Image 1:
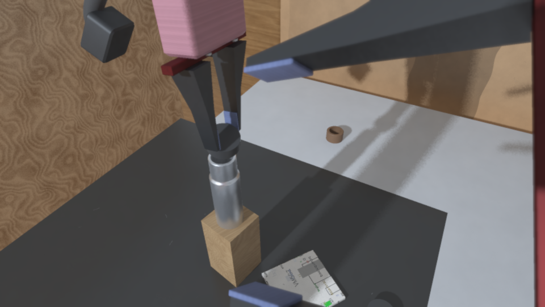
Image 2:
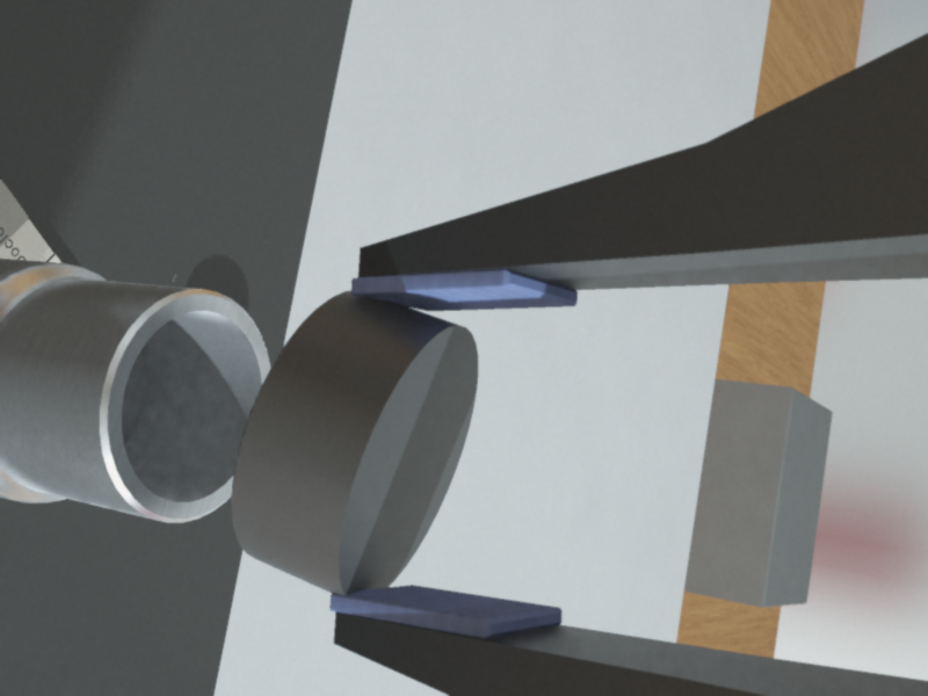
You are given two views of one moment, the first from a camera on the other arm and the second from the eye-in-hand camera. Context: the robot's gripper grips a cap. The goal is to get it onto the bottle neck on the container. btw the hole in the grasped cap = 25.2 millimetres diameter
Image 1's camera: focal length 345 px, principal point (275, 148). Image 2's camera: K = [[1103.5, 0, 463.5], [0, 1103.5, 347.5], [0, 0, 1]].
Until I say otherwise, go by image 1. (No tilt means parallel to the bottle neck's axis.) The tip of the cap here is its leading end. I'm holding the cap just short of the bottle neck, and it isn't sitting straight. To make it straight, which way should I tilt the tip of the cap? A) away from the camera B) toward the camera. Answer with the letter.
B

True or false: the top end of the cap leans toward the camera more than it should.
True

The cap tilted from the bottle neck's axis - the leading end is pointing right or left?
left

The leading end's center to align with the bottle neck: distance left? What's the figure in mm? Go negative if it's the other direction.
2.1

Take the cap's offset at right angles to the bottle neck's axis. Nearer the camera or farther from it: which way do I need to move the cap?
Farther from it.

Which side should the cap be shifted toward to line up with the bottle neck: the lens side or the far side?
the far side
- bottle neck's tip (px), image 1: (222, 156)
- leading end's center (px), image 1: (223, 145)
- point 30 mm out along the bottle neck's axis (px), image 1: (218, 127)
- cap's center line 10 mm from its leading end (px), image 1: (223, 138)
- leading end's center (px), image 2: (313, 424)
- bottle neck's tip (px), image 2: (197, 406)
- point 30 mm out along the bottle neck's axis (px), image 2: (442, 446)
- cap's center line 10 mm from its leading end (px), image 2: (402, 460)
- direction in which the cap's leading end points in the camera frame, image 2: [-0.90, -0.32, 0.31]
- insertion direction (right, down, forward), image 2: [-0.85, -0.09, 0.52]
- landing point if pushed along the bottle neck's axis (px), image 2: (215, 408)
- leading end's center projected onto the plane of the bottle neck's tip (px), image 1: (224, 157)

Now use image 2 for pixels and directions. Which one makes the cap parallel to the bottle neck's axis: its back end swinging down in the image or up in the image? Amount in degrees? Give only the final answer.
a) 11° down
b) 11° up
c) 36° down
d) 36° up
b

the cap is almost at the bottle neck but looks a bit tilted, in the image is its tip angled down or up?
its tip is angled up.

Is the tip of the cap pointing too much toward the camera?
Yes

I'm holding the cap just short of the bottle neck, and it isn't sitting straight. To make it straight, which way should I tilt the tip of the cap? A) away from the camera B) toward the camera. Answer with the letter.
A
